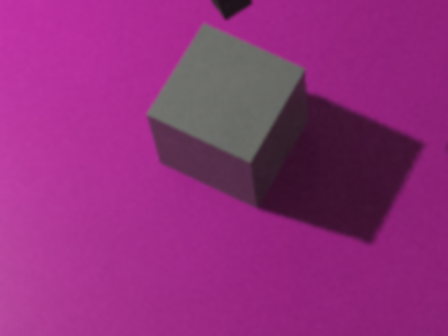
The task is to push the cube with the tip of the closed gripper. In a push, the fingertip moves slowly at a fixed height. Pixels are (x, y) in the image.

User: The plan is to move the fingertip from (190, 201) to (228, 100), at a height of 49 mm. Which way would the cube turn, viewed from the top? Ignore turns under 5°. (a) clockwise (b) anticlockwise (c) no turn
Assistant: c

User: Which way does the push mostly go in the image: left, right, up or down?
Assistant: up
